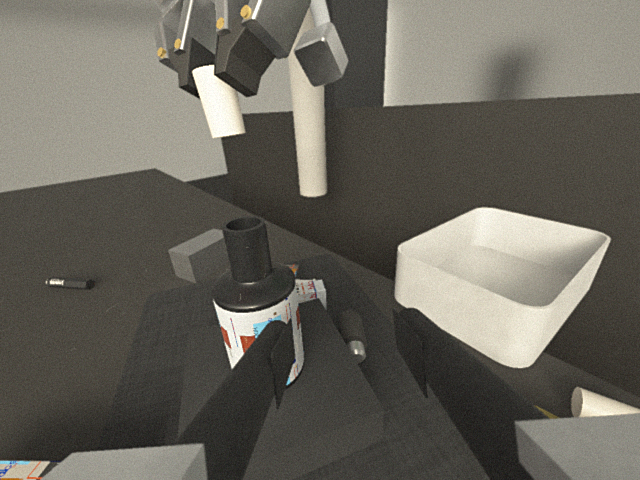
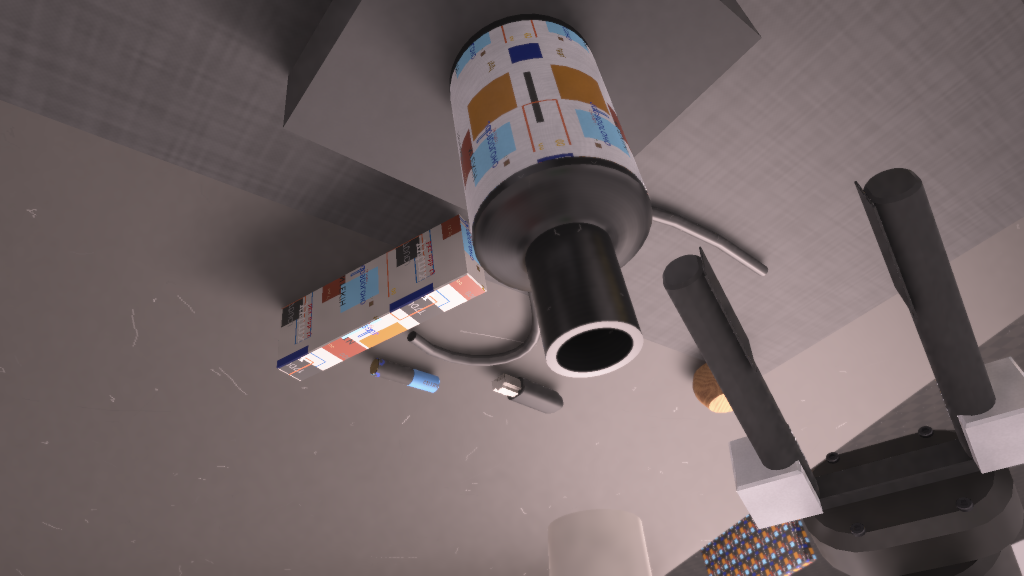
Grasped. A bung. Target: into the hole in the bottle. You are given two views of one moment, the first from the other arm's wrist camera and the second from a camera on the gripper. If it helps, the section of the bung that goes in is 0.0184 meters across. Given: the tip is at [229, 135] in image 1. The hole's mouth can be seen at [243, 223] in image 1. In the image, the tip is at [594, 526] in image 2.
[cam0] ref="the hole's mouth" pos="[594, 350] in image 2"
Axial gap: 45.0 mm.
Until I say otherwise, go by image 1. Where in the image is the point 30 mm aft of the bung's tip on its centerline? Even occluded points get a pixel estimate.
[213, 71]
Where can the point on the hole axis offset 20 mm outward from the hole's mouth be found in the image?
[237, 188]
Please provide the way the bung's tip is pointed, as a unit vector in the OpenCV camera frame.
[0.15, 0.92, 0.37]
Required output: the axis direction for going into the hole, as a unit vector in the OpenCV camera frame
[0.06, 0.90, 0.43]
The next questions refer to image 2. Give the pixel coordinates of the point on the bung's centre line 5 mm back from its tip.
[597, 554]
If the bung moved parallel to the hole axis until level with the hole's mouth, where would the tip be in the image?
[550, 330]
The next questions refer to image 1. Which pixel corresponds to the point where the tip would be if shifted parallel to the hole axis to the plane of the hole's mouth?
[243, 214]
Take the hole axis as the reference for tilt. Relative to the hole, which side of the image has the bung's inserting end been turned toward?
Right
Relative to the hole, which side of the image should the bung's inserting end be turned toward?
Left
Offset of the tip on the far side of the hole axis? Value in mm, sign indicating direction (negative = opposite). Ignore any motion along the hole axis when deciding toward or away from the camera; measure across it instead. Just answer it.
16
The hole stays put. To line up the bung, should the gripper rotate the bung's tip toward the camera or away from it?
Rotate the tip 4.7° away from the camera.
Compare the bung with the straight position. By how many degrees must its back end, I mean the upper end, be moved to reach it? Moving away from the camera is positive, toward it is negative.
-4.7°
